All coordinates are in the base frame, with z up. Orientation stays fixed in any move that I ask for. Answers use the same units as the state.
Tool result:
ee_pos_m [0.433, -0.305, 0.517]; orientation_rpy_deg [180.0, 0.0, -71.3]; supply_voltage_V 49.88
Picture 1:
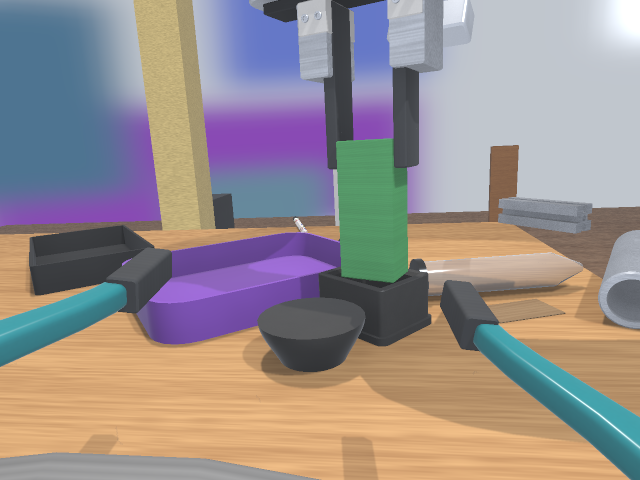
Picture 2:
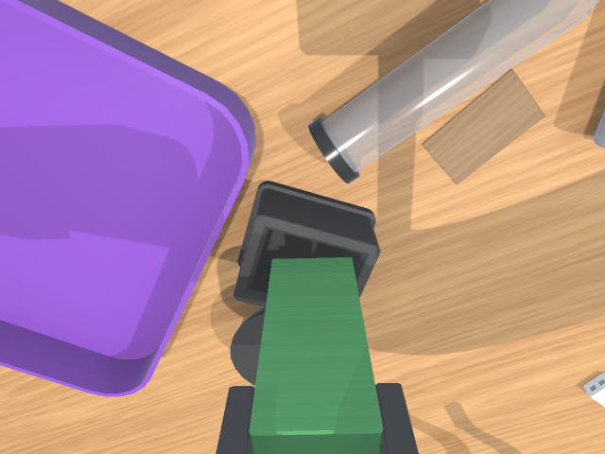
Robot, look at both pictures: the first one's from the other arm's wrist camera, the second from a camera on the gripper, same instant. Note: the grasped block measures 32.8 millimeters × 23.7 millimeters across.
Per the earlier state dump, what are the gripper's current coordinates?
[0.433, -0.305, 0.517]
